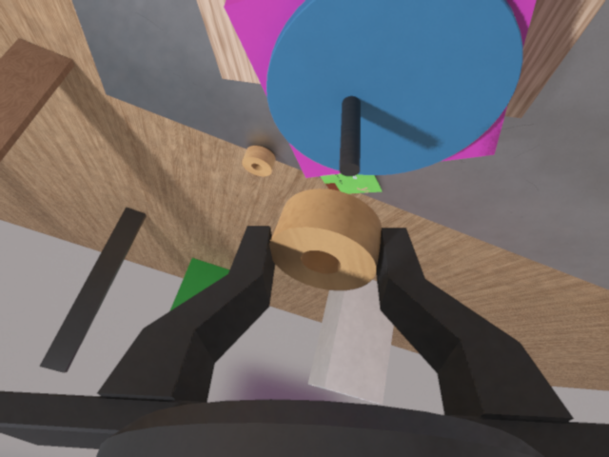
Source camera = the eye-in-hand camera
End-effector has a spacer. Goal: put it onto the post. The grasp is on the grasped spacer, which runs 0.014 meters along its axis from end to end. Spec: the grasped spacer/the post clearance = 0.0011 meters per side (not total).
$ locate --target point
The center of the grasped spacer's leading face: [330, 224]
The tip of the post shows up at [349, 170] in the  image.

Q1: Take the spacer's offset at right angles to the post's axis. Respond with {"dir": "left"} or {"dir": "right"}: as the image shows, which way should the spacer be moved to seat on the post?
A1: {"dir": "right"}
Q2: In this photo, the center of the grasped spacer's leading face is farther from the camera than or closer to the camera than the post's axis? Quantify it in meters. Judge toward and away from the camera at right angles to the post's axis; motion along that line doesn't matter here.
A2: Closer, 0.030 m
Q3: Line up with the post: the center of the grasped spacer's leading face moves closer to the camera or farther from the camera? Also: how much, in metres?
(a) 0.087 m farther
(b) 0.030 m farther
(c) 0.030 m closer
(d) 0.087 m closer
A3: b
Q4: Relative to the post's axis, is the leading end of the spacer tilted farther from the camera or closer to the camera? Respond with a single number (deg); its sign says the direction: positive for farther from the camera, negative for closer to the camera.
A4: 10
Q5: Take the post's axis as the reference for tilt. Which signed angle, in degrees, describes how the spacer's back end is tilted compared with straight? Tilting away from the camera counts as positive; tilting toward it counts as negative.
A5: -10°
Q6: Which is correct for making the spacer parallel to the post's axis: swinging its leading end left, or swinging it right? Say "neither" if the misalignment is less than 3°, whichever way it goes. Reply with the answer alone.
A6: Left
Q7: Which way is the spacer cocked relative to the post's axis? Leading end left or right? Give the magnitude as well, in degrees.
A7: Right, 9°
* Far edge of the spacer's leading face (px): [329, 252]
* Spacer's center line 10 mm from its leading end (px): [323, 251]
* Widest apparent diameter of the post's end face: 21 px
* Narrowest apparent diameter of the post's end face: 13 px
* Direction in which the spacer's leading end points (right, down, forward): [0.26, -0.77, 0.59]
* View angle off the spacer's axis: 51°
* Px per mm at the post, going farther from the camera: 1.4
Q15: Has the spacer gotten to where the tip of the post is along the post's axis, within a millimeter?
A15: No
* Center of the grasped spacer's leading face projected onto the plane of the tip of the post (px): [336, 117]
